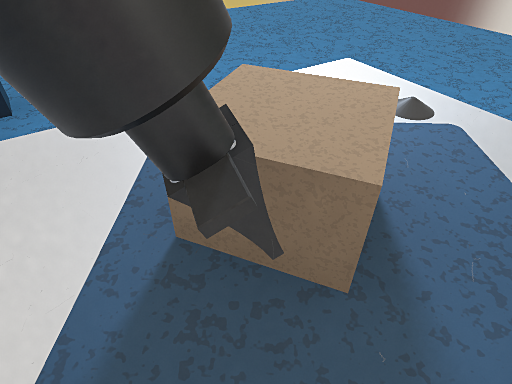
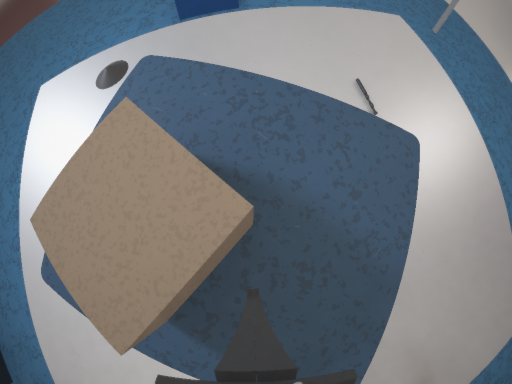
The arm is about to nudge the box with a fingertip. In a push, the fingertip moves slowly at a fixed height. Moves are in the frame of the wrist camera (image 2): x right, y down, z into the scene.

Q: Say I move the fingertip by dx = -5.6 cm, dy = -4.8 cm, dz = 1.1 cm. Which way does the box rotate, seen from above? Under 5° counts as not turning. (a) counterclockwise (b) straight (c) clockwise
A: a

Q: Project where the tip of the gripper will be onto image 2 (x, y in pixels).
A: [181, 224]
